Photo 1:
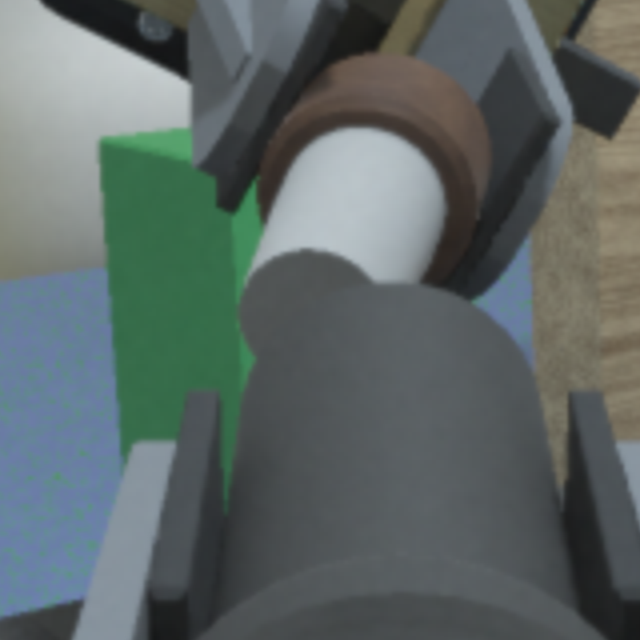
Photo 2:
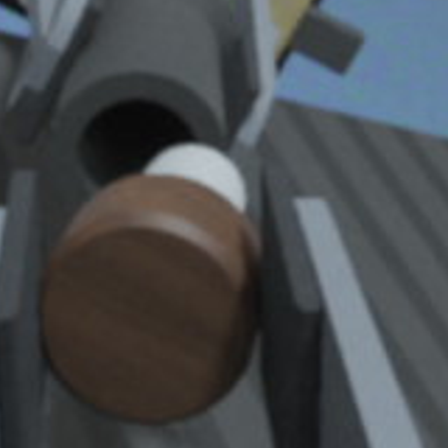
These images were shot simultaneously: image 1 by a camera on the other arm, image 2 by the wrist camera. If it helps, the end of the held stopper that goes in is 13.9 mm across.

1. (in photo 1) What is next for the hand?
Tilt the held stopper's rear end 8.9° left and 2.5° away from the camera, pivoting on its tip. Shift the held stopper 5.8 mm right and 2.8 mm away from the camera. Then slide it straight in.
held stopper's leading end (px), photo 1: (313, 319)
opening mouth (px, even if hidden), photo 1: (391, 423)
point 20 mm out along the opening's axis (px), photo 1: (388, 316)
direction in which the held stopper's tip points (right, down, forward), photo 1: [-0.16, 0.40, -0.90]
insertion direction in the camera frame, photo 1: [0.00, 0.37, -0.93]
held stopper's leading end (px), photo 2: (192, 196)
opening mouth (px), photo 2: (137, 156)
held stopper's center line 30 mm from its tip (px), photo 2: (155, 291)
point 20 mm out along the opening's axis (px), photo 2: (132, 225)
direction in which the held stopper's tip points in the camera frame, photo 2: [0.14, -0.20, 0.97]
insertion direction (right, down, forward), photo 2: [0.02, -0.31, 0.95]
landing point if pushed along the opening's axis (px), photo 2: (191, 157)
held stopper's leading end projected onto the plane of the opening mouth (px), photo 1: (309, 384)

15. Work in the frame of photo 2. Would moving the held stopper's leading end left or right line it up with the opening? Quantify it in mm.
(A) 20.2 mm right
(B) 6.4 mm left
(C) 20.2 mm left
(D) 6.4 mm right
B

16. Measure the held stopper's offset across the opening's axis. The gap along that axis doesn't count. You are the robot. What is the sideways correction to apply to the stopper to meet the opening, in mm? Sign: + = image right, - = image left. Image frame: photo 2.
-6.4 mm

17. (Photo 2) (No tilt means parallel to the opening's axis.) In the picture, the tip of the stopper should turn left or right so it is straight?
left

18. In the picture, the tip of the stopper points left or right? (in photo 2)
right
